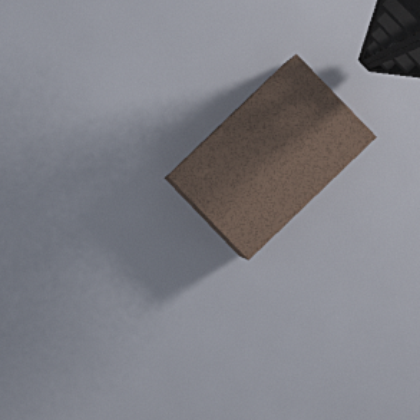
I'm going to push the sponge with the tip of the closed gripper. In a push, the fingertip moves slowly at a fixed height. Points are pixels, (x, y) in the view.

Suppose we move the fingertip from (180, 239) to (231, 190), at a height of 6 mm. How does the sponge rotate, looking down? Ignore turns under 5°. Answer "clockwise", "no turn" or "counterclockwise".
no turn
